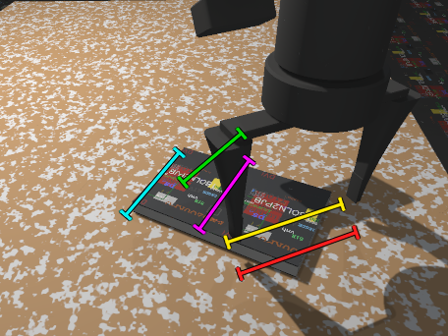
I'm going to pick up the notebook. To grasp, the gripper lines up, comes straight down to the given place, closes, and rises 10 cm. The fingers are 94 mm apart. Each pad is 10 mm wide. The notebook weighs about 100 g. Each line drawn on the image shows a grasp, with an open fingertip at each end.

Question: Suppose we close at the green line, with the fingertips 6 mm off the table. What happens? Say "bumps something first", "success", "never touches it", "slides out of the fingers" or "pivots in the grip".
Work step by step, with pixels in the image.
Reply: Open fingertips: (183, 182) and (241, 133)
Way in: a finger hits the notebook at (187, 180).
Answer: bumps something first
